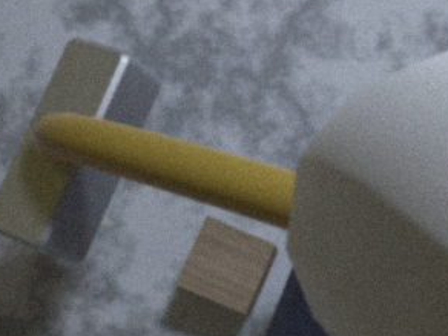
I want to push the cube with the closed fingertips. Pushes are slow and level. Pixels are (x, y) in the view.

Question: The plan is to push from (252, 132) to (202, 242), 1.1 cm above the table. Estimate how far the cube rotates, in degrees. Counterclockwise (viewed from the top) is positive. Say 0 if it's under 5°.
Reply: 24

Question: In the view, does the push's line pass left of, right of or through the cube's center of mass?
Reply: Left of it

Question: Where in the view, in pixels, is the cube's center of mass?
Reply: (228, 267)
